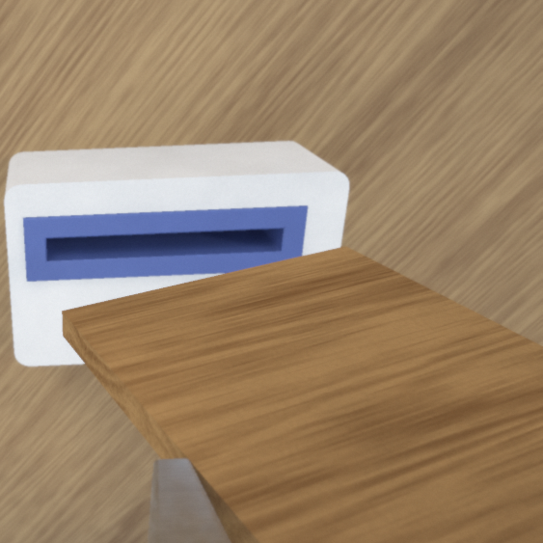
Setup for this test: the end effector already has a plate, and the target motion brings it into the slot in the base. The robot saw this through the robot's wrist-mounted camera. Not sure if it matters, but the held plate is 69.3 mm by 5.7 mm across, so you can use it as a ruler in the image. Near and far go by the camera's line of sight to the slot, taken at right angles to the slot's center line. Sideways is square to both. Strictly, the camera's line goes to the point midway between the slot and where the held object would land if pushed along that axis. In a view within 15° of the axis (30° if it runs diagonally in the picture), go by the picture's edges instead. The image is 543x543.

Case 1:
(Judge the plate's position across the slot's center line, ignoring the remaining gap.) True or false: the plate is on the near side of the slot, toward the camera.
True
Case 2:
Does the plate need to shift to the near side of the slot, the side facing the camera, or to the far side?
far
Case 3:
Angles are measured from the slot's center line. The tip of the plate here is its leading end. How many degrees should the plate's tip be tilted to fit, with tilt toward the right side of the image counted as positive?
17°
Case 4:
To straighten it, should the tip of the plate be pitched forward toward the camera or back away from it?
The tip should be pitched back away from the camera.
